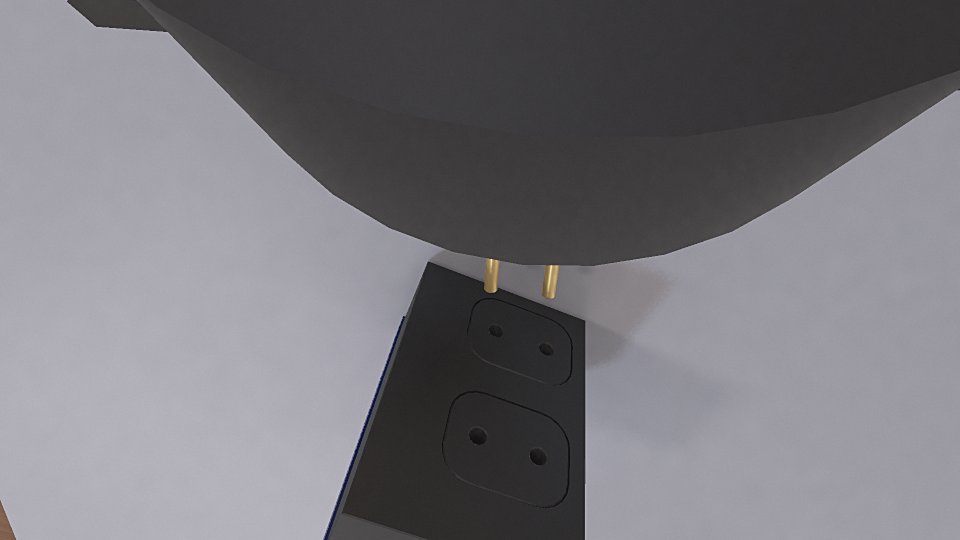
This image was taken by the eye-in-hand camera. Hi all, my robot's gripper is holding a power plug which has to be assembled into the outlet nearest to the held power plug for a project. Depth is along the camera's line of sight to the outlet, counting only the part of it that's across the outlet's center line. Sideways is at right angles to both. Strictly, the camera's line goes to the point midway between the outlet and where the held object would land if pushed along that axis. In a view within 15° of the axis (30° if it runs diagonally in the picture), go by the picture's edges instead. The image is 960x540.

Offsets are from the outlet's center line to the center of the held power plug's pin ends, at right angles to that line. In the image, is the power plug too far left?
Yes
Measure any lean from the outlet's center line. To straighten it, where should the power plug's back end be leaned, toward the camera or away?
It should be leaned toward the camera.
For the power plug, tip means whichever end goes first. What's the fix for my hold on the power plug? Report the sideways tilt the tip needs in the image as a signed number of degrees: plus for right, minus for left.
-20°
